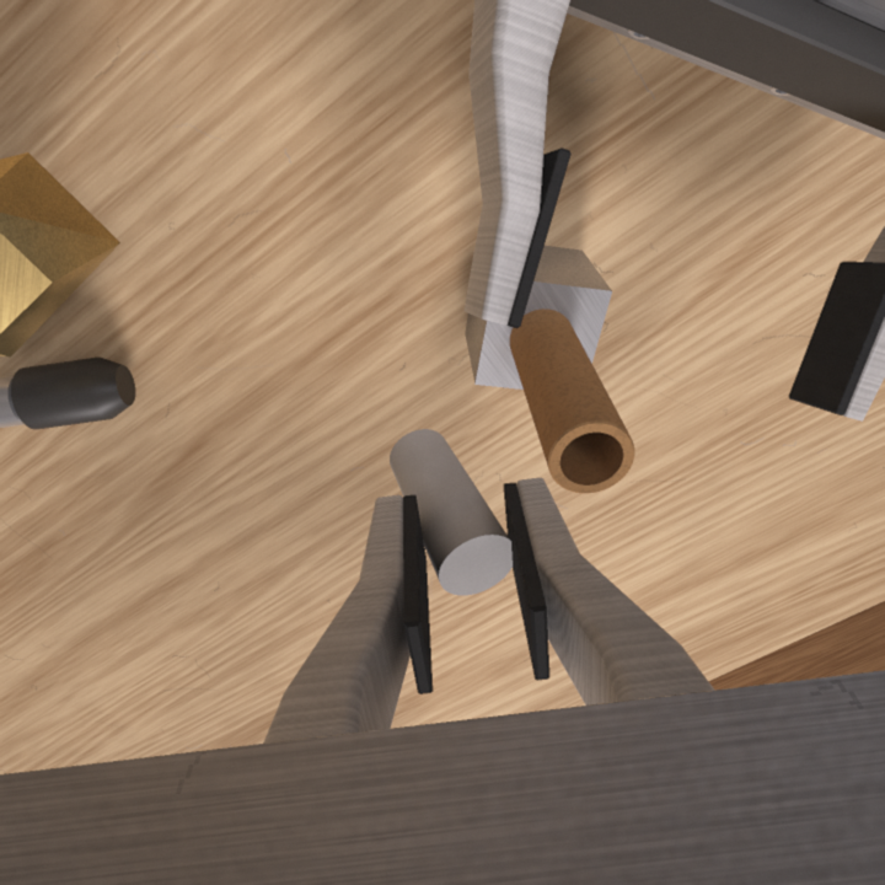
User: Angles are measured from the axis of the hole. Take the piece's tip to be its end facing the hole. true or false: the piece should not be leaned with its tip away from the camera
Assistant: false

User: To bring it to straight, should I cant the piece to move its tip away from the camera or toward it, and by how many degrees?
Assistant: Tip away from the camera, 9.4°

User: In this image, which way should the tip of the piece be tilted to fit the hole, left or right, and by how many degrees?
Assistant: Right, 14.9 degrees

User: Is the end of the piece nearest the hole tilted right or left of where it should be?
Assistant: left

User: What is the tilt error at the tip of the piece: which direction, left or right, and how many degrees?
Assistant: Left, 14.9°

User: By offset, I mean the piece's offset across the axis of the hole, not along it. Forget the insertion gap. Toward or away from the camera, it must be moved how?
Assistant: Away from the camera

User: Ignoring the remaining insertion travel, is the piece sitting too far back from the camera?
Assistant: No.

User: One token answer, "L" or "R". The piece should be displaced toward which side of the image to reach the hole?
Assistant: R
